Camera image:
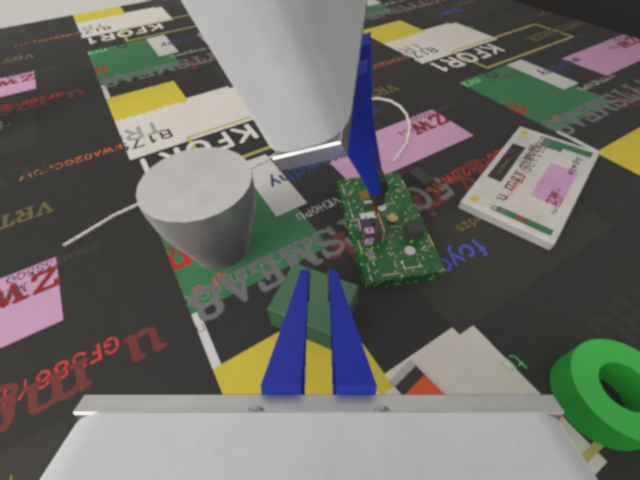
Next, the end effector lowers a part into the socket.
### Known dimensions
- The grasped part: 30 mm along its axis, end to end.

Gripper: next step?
It's lined up and straight, so guide it straight in.
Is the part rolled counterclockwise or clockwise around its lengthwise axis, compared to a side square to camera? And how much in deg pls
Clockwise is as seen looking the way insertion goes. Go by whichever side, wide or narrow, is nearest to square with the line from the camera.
Unclear from this view: probably between 1° clockwise and 31° counterclockwise. I'd look again from closer, or from another side.
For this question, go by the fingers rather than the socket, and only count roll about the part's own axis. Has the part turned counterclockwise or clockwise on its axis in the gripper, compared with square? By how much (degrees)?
Can't tell exactly from this view: probably between 2° counterclockwise and 35° counterclockwise. A closer look or another angle would help.
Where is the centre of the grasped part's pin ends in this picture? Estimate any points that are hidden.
(374, 212)
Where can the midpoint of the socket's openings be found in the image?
(373, 221)
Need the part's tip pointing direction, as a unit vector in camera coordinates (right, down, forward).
[0.03, 0.64, 0.76]
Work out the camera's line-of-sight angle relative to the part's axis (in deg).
44
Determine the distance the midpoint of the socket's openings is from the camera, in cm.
22.5 cm
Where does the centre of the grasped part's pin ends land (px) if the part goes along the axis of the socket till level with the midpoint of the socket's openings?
(373, 220)
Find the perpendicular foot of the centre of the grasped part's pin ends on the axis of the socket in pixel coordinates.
(374, 212)
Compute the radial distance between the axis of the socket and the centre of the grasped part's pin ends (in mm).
0.4
